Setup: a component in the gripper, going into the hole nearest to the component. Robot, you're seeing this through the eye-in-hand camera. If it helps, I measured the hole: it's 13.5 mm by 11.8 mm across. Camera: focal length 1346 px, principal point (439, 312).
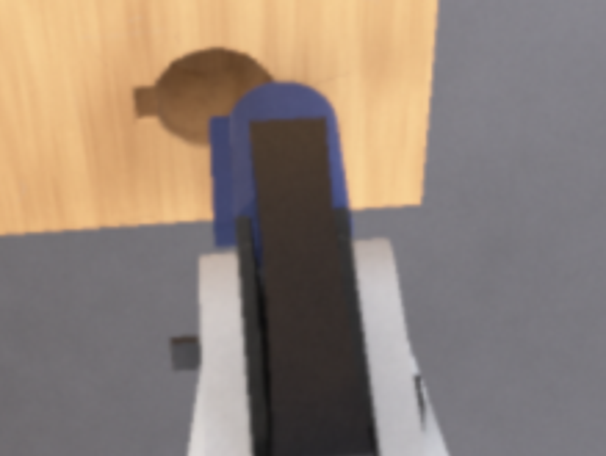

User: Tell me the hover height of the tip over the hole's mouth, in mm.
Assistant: 1.2 mm
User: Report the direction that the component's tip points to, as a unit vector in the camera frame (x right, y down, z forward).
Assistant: [-0.14, -0.72, 0.68]
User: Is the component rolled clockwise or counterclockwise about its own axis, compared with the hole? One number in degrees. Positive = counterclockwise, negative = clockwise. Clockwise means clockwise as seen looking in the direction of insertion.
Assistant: 2
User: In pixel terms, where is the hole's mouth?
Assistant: (215, 100)
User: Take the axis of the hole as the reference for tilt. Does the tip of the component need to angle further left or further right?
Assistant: Further left
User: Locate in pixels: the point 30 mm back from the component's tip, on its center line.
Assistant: (305, 344)
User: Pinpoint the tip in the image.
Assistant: (282, 123)
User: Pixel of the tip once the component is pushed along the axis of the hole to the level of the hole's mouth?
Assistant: (281, 116)
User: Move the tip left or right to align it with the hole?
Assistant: left
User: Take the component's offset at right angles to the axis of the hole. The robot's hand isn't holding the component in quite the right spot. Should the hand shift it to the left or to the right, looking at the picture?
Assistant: It should shift it to the left.
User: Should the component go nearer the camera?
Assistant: Yes
